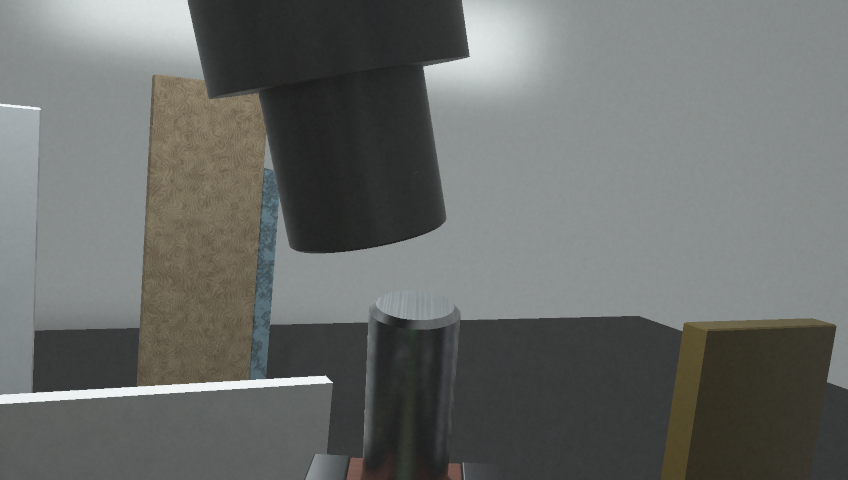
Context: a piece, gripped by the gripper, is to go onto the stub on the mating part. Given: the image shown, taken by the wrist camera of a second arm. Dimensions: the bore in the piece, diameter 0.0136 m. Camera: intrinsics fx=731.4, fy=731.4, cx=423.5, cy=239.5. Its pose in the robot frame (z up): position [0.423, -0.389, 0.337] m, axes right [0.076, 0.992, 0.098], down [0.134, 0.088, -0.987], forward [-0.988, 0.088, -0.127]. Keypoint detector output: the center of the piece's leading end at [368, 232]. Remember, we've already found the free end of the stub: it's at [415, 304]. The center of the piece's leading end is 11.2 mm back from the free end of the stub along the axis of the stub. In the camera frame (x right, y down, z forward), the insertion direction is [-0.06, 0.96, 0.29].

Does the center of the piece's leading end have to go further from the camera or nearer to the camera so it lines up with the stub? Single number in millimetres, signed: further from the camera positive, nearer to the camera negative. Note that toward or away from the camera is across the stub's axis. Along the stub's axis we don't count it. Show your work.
Leading end at [368, 232], stub at [415, 304]
Gap along the axis ≈ 11.2 mm
Pushed straight on, it lands at [365, 314]
Its miss has a component of 12.2 px nearer to the camera
Scale that way ≈ 2.85 px/mm
Offset = 12.2 / 2.85 = 4.3 mm
Final answer: 4.3

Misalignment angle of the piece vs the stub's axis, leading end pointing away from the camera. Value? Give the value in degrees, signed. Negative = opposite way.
-5

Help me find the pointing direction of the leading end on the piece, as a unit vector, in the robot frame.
[-0.06, 0.26, -0.96]

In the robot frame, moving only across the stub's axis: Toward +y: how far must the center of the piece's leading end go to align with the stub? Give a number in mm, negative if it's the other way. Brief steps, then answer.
Move to the right ≈ 6.5 mm, along [0.04, 1.00, 0.04]
Move further from the camera ≈ 4.3 mm, along [-0.99, 0.03, 0.16]
y: 6.5 × 1.0 + 4.3 × 0.03 = 6.6 mm
Final answer: 6.6

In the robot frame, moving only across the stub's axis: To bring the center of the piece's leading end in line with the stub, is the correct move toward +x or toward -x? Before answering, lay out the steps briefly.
Move to the right ≈ 6.5 mm, along [0.04, 1.00, 0.04]
Move further from the camera ≈ 4.3 mm, along [-0.99, 0.03, 0.16]
x: 6.5 × 0.04 + 4.3 × -0.99 = -4.0 mm
Final answer: -x

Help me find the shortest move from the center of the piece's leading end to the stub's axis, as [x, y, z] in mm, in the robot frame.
[-3.9, 6.7, 1.0]

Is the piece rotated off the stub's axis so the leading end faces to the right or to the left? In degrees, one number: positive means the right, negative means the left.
12

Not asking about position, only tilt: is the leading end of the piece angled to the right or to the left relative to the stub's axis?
Right
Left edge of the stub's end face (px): [375, 302]
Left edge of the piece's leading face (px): [290, 244]
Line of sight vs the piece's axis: 79°
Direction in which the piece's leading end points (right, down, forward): [0.16, 0.97, 0.21]
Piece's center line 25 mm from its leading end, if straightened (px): [376, 25]
